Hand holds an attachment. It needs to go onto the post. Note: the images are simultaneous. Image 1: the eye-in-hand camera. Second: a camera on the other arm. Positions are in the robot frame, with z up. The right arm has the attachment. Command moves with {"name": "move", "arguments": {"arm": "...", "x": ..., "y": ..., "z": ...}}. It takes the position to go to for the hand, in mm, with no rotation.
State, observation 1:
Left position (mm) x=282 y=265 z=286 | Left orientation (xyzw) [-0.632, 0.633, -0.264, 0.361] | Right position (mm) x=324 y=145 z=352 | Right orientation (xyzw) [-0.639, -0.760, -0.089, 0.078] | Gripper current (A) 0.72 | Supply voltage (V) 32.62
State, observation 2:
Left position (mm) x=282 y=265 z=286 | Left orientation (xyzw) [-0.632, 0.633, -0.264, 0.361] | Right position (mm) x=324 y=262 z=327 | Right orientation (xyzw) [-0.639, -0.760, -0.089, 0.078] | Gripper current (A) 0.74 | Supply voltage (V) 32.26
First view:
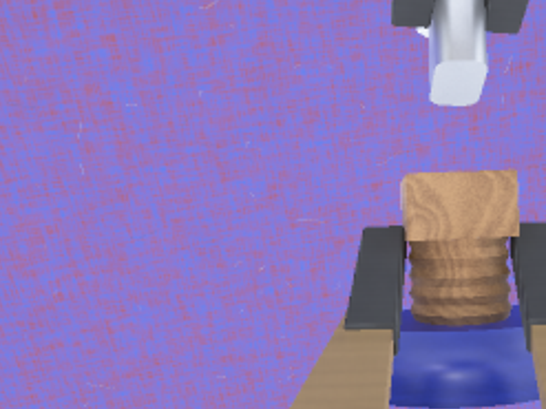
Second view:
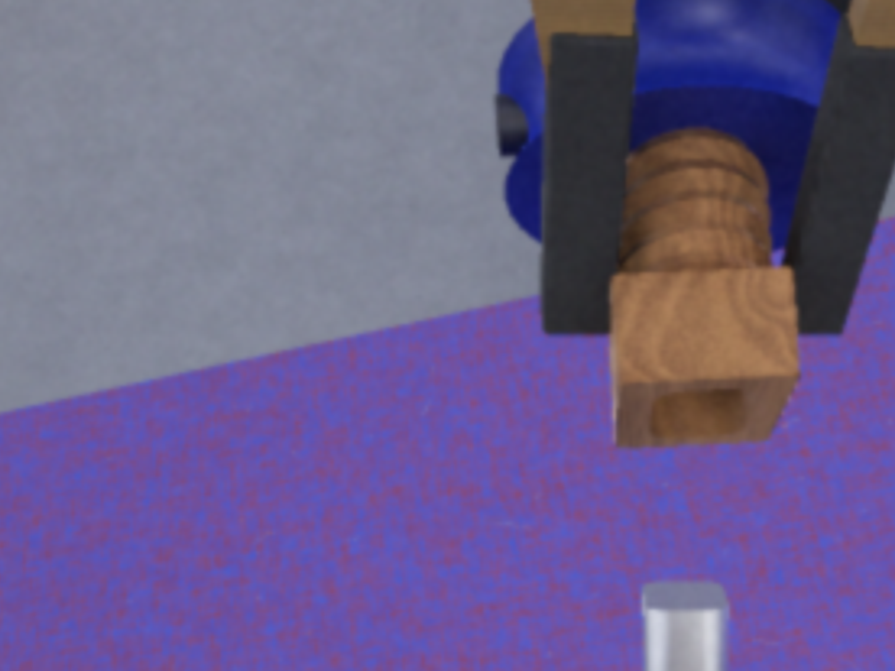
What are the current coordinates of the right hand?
x=324 y=262 z=327
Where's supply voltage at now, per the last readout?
32.26 V
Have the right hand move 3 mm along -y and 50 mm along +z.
{"name": "move", "arguments": {"arm": "right", "x": 324, "y": 259, "z": 377}}
